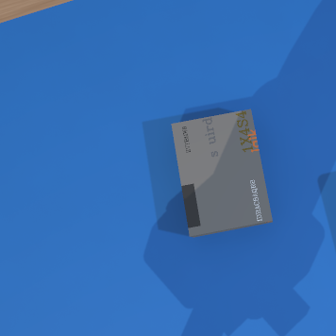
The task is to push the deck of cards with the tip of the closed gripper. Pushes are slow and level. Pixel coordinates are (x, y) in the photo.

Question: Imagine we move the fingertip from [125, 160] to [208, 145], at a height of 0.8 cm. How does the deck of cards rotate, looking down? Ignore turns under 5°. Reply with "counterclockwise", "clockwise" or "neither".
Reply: clockwise
